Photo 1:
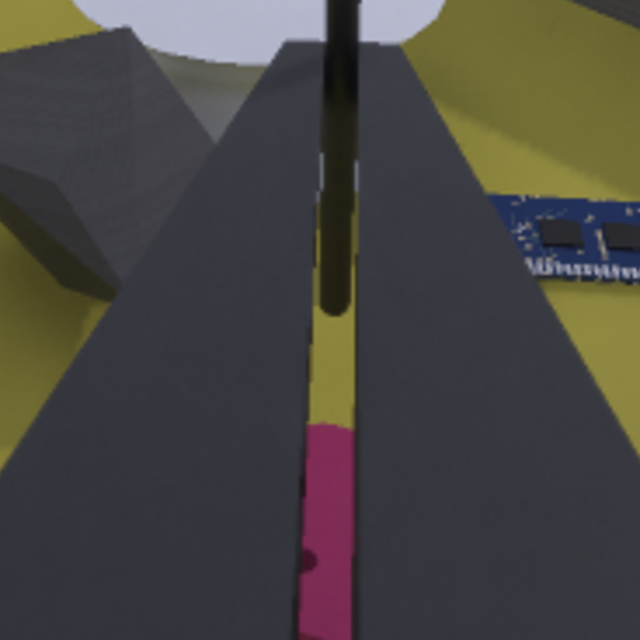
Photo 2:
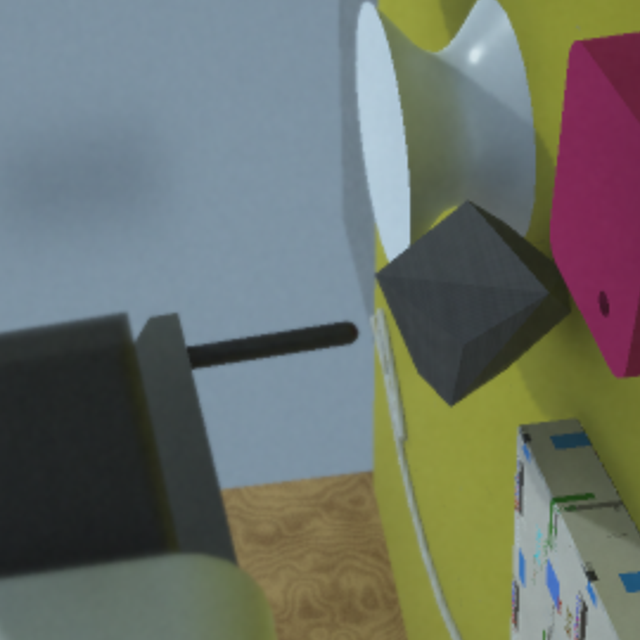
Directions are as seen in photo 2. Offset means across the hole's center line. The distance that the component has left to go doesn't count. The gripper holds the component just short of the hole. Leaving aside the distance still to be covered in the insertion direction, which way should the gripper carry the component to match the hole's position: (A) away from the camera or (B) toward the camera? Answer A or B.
A
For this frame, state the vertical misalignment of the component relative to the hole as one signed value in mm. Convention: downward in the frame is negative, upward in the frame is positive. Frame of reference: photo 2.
+1 mm
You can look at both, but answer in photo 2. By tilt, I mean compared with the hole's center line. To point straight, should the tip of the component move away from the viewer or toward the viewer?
away
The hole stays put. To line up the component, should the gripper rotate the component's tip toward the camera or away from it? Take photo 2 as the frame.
Rotate the tip 2° away from the camera.
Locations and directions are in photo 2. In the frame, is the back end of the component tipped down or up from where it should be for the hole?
down
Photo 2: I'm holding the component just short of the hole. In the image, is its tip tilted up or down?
Up
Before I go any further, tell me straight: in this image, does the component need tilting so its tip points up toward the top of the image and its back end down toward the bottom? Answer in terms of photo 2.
No
